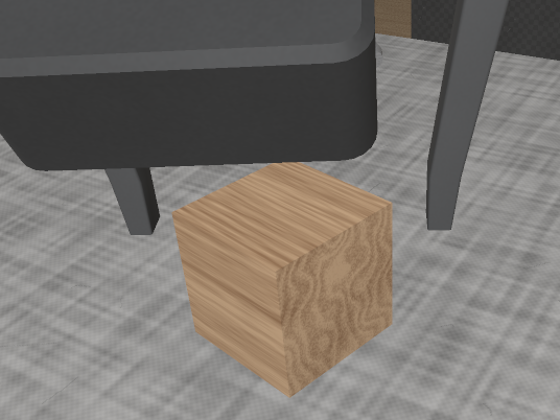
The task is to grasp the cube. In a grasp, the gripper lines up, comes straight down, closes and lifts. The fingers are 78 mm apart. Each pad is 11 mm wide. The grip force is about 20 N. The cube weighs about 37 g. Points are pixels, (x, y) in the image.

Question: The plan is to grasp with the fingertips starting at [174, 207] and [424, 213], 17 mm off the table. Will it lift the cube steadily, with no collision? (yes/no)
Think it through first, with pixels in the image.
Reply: Way in: clear.
Between the pads: nothing. They close 3 mm to the side of it.
Answer: no
